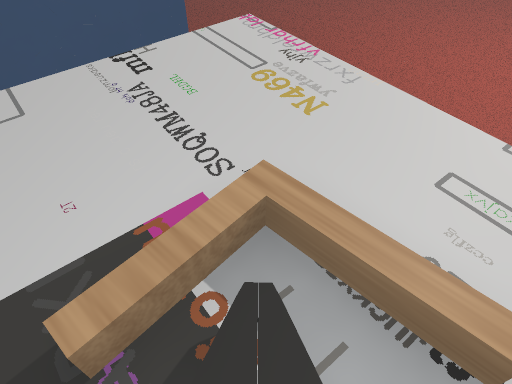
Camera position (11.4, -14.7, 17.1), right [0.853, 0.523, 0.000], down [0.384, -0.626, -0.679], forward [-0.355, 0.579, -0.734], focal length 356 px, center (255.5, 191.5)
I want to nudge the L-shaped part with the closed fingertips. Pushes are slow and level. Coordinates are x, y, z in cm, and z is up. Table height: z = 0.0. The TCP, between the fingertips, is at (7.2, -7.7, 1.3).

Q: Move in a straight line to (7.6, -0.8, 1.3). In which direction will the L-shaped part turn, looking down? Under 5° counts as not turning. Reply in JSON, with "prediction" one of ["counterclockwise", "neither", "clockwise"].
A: {"prediction": "neither"}

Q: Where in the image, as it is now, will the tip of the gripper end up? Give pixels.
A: (323, 202)

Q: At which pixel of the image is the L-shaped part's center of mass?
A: (280, 259)

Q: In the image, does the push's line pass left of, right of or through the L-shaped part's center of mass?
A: Through it

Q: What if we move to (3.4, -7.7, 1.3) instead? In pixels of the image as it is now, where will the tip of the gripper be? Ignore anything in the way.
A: (195, 256)
